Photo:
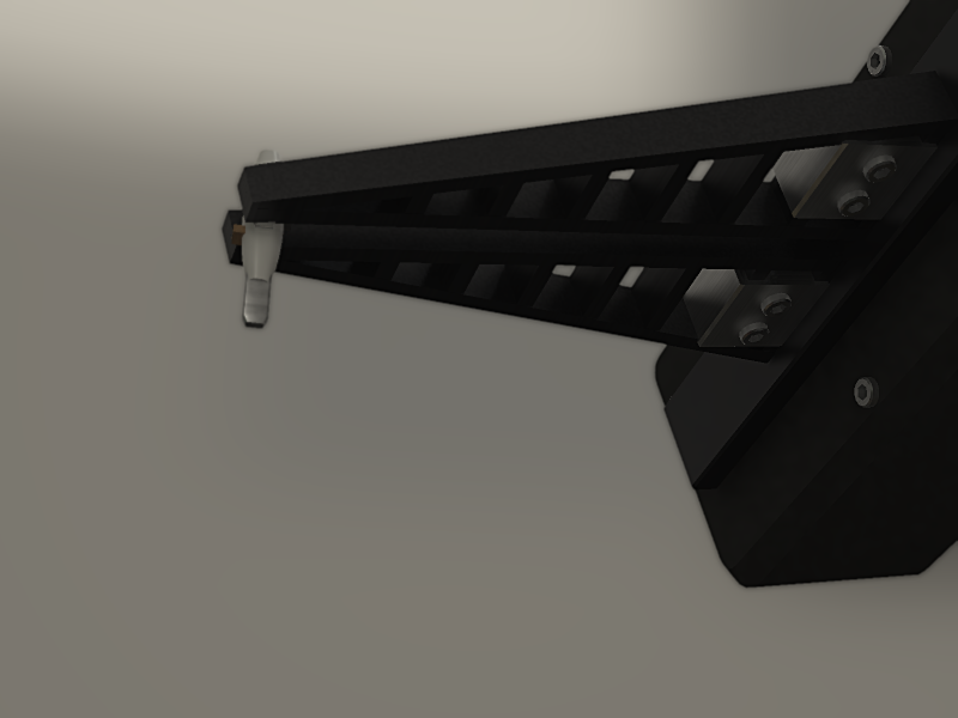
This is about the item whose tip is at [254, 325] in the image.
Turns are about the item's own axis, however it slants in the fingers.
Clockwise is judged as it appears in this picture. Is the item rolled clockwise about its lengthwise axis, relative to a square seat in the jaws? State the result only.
no

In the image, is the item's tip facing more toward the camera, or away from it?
toward
